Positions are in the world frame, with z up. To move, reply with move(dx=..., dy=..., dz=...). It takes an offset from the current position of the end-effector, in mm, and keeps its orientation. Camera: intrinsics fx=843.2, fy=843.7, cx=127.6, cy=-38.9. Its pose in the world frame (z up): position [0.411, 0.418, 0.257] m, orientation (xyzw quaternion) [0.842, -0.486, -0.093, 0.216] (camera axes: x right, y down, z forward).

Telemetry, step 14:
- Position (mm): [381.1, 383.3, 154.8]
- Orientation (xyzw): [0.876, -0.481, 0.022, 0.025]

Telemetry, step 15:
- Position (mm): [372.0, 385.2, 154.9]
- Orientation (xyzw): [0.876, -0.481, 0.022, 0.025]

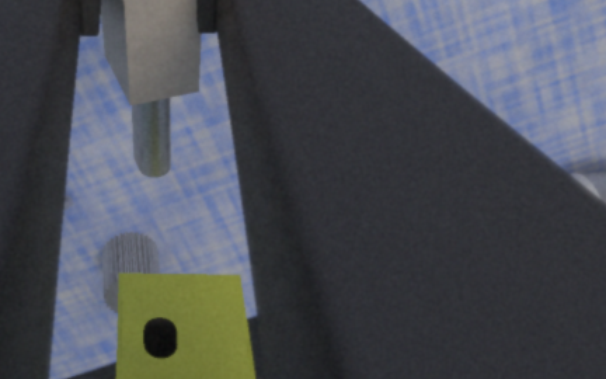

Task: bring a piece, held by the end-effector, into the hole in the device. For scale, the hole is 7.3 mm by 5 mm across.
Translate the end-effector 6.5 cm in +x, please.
move(dx=65.0, dy=0.0, dz=0.0)

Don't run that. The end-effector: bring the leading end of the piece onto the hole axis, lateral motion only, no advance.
move(dx=0.6, dy=-0.6, dz=10.1)
